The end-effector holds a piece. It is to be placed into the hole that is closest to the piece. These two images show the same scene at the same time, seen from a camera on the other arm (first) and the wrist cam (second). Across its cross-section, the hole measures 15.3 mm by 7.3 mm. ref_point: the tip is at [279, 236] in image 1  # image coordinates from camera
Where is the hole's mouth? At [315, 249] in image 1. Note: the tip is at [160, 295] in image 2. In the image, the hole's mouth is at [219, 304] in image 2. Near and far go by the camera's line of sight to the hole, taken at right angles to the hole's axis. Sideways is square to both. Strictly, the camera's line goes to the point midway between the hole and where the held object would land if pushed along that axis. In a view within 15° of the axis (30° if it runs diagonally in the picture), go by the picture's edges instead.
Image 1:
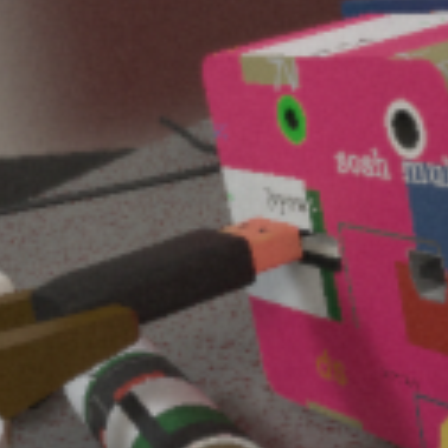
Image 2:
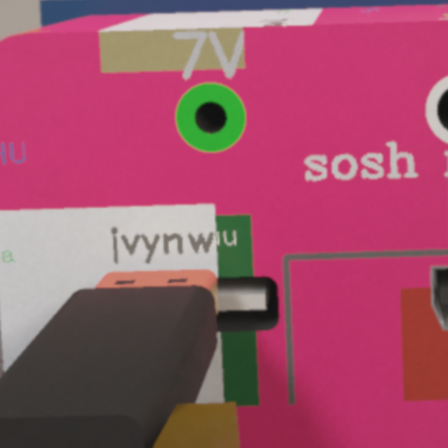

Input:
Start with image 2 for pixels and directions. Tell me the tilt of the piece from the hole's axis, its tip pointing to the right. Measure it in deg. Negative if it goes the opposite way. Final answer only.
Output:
0.4

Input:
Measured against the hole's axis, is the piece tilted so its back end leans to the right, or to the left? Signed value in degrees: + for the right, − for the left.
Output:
-0.4

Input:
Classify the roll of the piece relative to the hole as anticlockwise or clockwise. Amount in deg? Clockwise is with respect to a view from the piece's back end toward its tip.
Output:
0.0°
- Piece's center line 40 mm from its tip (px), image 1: [84, 306]
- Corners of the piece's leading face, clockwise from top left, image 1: [255, 215], [298, 224], [304, 259], [262, 248]
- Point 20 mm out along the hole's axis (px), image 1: [223, 284]
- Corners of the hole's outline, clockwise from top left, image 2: [159, 279], [277, 275], [280, 330], [162, 334]
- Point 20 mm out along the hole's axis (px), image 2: [197, 361]
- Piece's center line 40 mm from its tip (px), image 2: [79, 428]
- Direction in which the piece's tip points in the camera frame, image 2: [0.01, -0.11, 0.99]
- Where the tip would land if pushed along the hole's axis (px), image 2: [164, 288]
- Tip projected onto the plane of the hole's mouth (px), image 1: [292, 232]

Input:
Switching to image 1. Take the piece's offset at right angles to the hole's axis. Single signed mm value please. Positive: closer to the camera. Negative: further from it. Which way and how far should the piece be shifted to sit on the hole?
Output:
6

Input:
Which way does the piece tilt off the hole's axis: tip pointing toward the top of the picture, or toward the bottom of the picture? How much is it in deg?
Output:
Down, 0.2°
